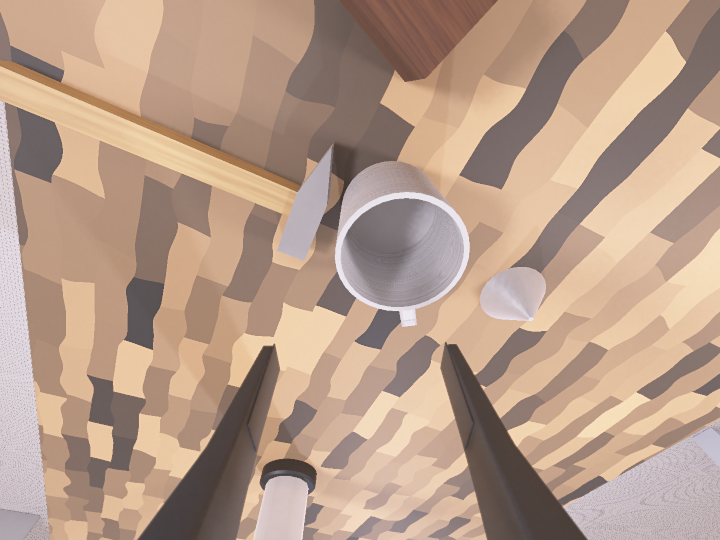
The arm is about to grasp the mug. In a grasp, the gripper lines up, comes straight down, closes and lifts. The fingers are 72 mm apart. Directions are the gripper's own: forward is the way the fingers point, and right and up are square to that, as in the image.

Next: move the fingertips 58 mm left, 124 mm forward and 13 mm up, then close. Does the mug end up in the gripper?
No.
